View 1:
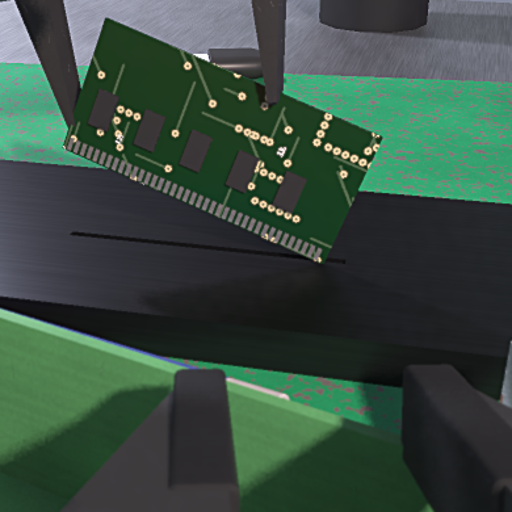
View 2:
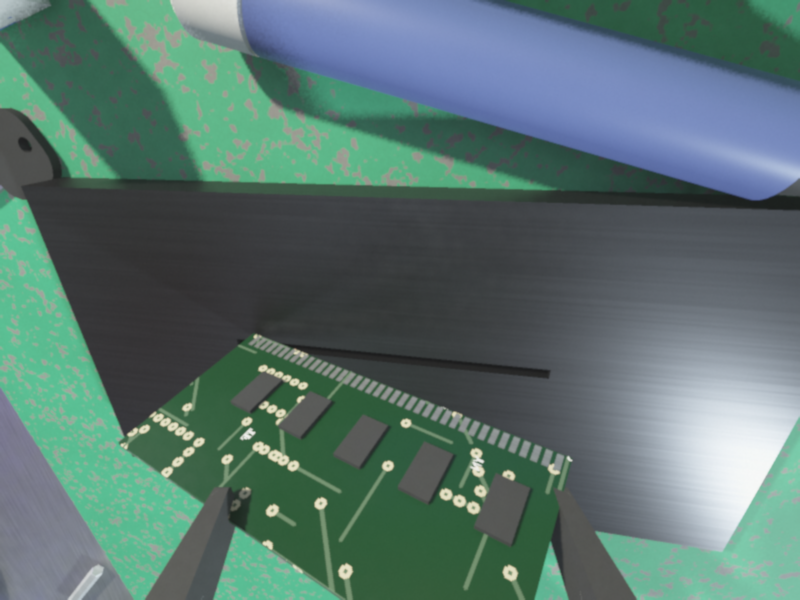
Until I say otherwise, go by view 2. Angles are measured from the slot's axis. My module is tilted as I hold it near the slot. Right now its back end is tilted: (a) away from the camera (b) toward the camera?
a
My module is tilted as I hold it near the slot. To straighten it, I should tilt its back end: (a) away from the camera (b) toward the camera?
b
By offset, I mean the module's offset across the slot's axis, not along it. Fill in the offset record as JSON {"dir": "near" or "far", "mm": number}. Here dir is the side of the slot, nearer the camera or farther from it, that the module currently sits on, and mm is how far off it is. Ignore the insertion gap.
{"dir": "near", "mm": 2.7}
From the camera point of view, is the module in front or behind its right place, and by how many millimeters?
In front, 2.7 mm
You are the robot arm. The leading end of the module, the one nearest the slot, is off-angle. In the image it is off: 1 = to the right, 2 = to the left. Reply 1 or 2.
1
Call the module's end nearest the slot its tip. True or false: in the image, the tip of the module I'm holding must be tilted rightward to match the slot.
False
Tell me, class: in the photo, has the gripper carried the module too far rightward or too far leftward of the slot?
It has carried it too far rightward.
